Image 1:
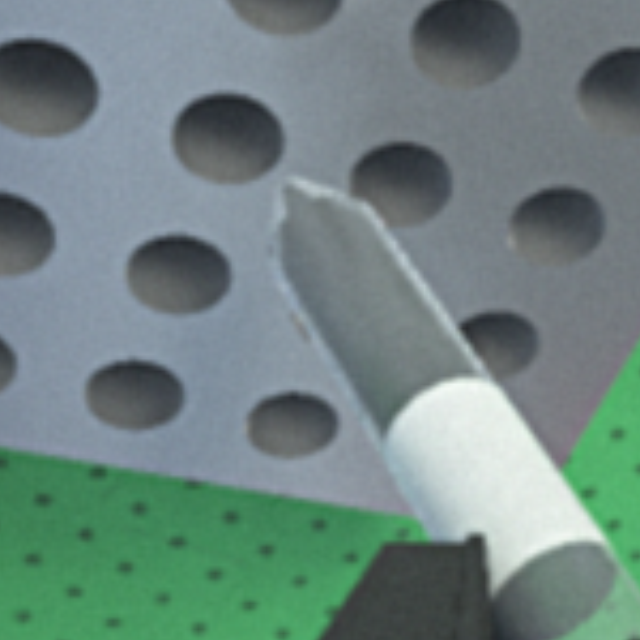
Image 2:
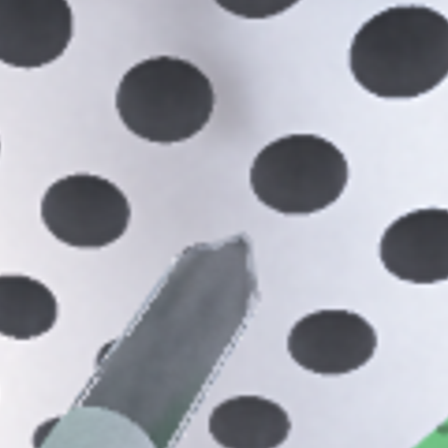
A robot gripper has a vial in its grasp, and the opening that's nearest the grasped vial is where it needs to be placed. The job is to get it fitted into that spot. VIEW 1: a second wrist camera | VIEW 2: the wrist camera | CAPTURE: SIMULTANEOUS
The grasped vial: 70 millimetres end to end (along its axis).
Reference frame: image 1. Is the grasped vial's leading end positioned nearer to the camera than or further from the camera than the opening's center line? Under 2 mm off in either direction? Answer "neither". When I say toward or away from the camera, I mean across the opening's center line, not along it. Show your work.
Image 1: tip at (288, 189), opening at (228, 139)
Image 2: tip at (242, 243), opening at (299, 175)
Let g be the gap along the axis, d the offset away from image 1's camera, and s the offset to the right in image 1
s ≈ 5.3 mm
In image 1 it looks 4.1 mm out along the axis: 0.57 g + 0.82 d - 0.03 s = 4.1
In image 2 it looks 6.7 mm out along the axis: 0.55 g - 0.8 d - 0.26 s = 6.7
Solving: g = 11.1 mm, d = -2.5 mm
=> nearer

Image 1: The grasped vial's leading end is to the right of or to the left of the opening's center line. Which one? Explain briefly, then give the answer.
Tip at (288, 189), opening at (228, 139)
Gap along the axis ≈ 11.2 mm
Pushed straight in, it lands at (285, 117)
Its miss has a component of 57.6 px to the right
Scale that way ≈ 10.92 px/mm
Offset = 57.6 / 10.92 = 5.3 mm
=> right

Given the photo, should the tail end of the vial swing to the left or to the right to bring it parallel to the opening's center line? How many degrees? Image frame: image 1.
18 degrees left

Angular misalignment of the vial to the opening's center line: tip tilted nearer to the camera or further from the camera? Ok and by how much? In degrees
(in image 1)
3 degrees further

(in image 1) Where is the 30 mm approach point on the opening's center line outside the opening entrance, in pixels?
(228, 355)

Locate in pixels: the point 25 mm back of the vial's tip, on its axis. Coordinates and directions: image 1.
(398, 358)

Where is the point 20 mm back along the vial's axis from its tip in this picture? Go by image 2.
(169, 355)

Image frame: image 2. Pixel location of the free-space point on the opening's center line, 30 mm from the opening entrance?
(299, 354)

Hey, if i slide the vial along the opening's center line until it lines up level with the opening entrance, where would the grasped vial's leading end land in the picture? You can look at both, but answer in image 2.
(245, 183)

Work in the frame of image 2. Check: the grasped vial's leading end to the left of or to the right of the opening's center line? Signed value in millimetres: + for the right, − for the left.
-5.8
